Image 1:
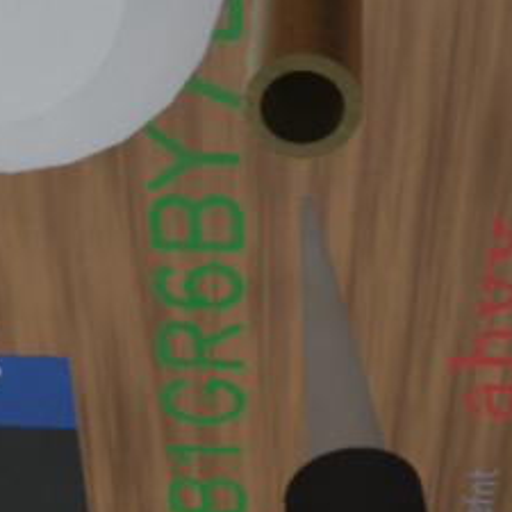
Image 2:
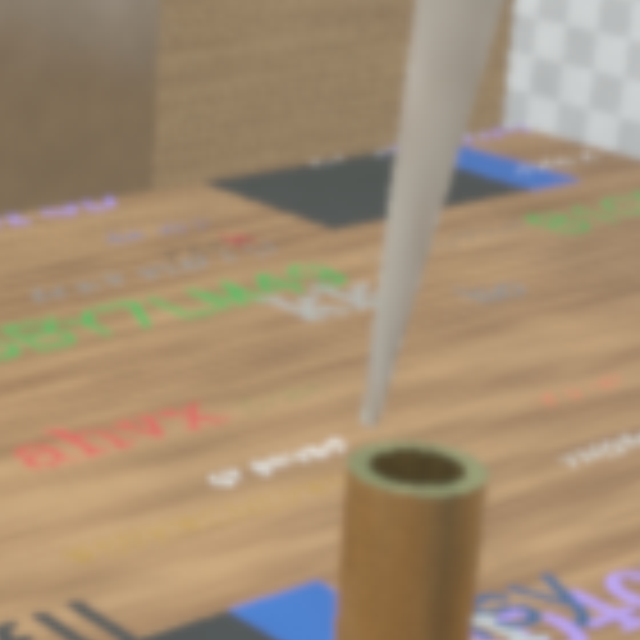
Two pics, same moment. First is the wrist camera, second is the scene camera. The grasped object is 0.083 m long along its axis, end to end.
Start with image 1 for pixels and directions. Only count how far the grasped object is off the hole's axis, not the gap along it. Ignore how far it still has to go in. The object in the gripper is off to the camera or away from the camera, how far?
Away from the camera, 7.5 mm.
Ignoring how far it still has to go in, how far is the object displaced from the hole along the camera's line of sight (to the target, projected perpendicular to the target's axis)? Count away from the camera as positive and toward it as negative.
+7.5 mm
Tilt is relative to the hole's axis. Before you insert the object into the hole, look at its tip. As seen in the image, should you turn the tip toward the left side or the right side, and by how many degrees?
The right side, 7 degrees
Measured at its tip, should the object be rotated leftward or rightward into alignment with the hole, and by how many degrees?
Rightward, 7°
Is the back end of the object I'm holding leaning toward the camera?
Yes.
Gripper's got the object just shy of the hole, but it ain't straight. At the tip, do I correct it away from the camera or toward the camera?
Toward
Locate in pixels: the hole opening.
(302, 107)
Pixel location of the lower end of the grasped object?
(306, 201)
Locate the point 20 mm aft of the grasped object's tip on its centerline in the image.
(324, 314)
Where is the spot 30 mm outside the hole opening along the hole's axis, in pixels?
(292, 286)
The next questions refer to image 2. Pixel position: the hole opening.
(417, 467)
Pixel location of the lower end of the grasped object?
(369, 423)
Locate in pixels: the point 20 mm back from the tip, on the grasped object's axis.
(413, 215)
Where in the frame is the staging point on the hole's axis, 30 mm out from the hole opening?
(444, 155)
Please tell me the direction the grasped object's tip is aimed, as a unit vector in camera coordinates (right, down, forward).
[-0.12, 0.91, 0.39]
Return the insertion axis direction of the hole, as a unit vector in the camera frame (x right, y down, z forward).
[-0.02, 0.94, 0.33]
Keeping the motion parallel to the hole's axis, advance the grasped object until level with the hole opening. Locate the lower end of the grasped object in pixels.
(364, 487)
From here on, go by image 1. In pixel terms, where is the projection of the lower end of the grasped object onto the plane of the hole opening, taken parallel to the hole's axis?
(308, 167)
